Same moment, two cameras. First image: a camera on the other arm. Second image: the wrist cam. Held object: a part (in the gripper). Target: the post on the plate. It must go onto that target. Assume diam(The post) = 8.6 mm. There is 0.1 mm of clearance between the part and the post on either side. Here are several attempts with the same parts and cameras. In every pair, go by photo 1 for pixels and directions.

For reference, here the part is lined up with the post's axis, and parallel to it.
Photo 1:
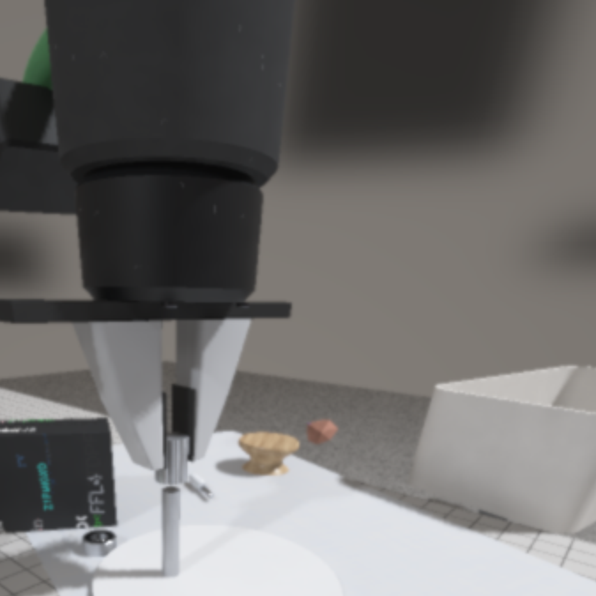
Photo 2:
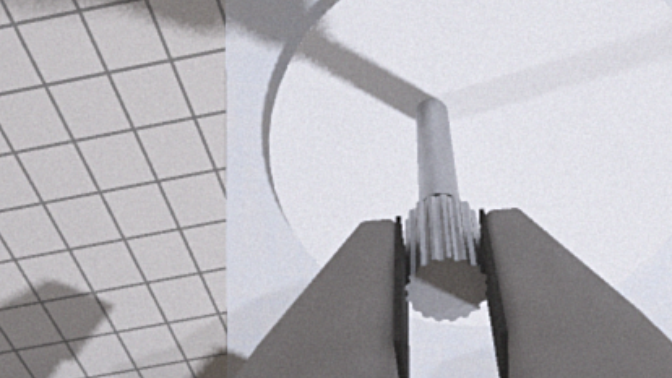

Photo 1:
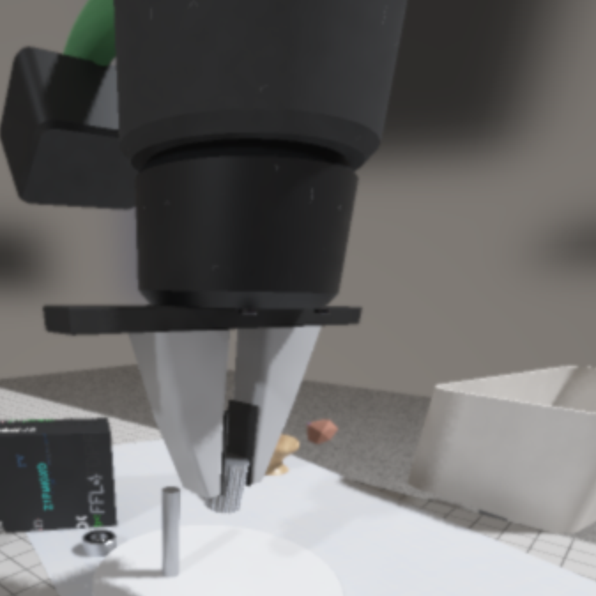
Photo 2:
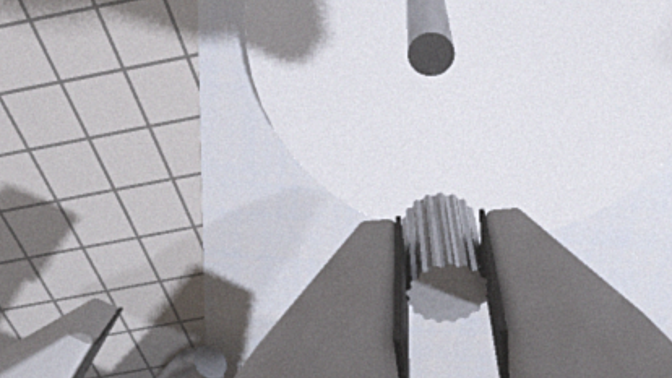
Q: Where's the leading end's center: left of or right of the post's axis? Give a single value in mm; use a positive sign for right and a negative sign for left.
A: +22.0
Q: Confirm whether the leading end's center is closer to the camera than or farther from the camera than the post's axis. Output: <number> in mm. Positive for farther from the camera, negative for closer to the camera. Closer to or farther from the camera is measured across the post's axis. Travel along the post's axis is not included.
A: -26.2
